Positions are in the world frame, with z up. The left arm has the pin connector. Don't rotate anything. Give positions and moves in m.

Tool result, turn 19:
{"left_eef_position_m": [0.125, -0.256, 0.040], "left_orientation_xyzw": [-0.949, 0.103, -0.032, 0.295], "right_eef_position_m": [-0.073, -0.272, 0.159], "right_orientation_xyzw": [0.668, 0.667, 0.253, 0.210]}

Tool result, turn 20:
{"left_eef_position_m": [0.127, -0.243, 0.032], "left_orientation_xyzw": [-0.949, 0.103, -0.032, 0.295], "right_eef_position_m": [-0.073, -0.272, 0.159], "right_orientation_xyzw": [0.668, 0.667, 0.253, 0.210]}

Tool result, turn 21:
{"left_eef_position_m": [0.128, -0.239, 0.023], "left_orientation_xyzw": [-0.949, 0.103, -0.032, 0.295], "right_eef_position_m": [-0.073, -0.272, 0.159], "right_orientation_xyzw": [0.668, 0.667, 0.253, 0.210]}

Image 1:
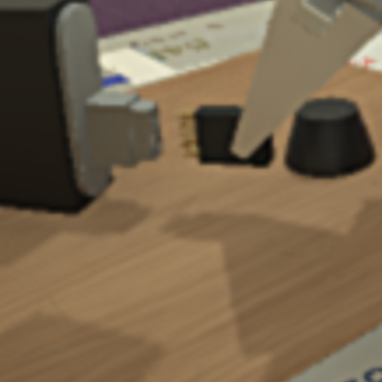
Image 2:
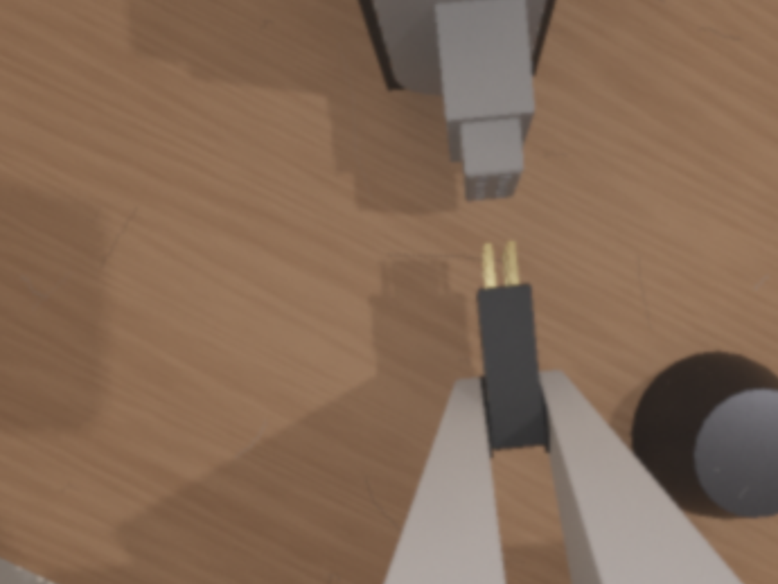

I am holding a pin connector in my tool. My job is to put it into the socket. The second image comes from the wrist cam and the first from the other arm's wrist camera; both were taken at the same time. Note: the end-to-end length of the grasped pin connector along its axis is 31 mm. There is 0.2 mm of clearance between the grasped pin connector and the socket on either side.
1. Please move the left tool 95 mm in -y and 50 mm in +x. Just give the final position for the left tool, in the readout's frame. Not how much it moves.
[0.178, -0.334, 0.023]

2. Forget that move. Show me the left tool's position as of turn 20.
[0.127, -0.243, 0.032]
